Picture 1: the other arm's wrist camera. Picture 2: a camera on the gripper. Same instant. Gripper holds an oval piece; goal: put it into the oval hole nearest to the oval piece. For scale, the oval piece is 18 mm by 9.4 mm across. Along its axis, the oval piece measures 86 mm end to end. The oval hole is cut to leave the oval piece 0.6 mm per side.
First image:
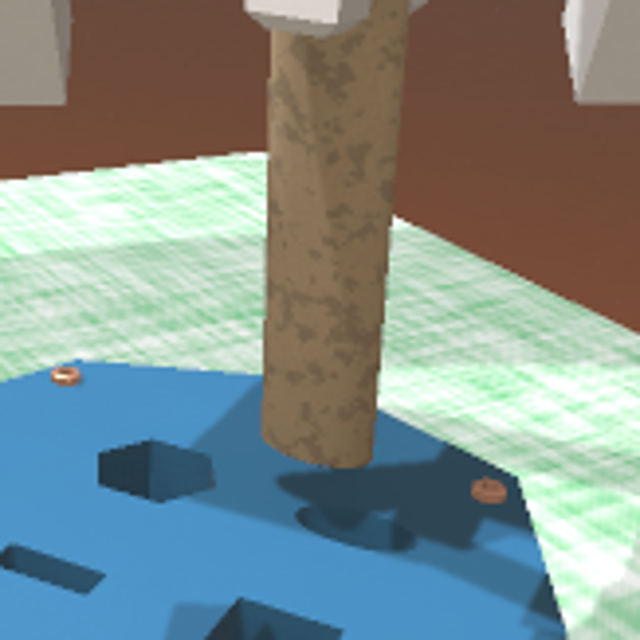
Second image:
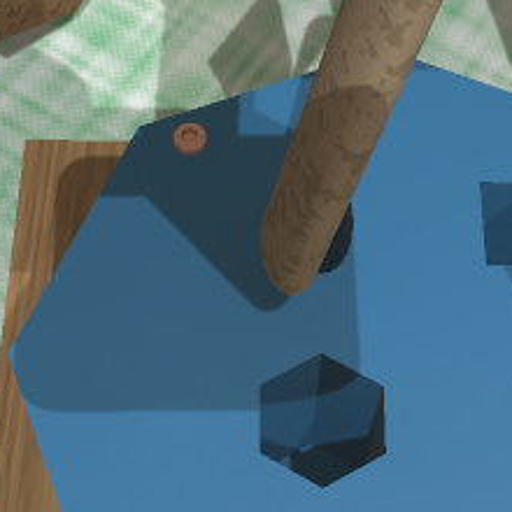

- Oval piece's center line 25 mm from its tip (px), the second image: [327, 153]
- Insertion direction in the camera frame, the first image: [-0.06, 0.90, 0.44]
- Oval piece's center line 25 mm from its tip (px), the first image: [323, 308]
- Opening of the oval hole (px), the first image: [355, 528]
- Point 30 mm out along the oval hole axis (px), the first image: [381, 347]
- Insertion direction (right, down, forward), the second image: [-0.04, 0.49, 0.87]
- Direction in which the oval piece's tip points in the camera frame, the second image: [-0.20, 0.48, 0.85]
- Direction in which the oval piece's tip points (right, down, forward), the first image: [0.01, 0.82, 0.57]
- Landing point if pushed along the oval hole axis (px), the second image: [289, 271]
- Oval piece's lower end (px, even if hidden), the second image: [290, 243]

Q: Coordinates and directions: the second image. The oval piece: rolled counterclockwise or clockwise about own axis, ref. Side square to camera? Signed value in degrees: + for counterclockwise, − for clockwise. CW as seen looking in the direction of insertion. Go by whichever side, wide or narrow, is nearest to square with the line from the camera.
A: 18

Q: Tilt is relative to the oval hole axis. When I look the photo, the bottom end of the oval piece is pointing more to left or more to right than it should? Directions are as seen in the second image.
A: left
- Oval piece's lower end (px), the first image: [316, 447]

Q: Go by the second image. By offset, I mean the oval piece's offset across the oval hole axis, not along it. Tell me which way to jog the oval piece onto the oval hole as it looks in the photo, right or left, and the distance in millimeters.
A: Right, 4.2 millimeters

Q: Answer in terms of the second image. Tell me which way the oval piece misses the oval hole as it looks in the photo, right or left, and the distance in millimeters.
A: Left, 4.2 millimeters
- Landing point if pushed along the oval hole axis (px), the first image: [310, 498]
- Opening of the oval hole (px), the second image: [320, 220]

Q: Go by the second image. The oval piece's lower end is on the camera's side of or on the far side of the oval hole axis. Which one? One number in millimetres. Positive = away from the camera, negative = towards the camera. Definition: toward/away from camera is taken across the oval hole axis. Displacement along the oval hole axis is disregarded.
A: -9.6

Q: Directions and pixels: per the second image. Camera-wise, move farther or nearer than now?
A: Farther

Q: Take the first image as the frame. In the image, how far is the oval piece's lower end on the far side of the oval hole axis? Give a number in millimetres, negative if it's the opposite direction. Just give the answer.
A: 7.4
